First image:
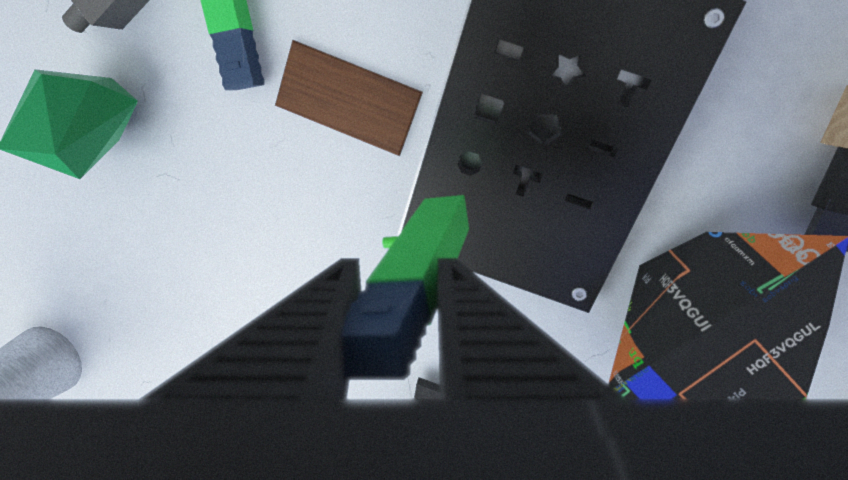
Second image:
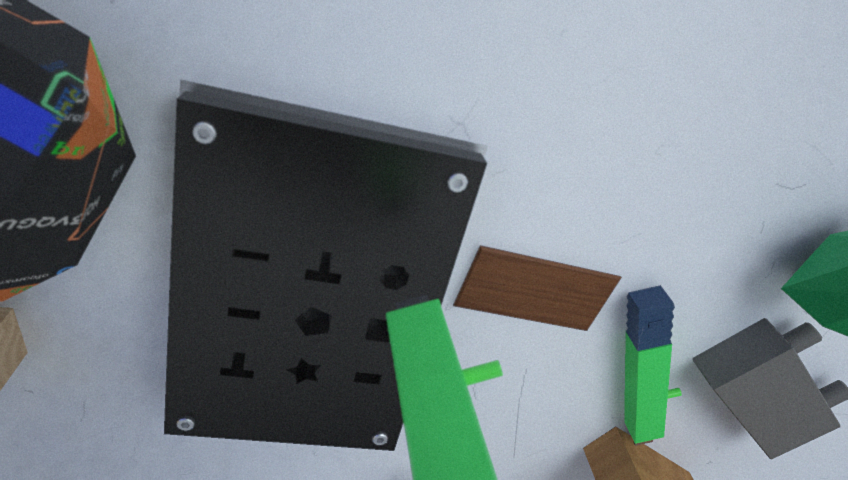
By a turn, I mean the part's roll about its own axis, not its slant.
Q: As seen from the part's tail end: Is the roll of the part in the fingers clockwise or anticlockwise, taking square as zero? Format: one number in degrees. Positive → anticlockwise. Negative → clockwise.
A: 9.4
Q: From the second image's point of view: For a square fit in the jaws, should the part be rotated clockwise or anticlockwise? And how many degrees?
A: 9.4 degrees clockwise
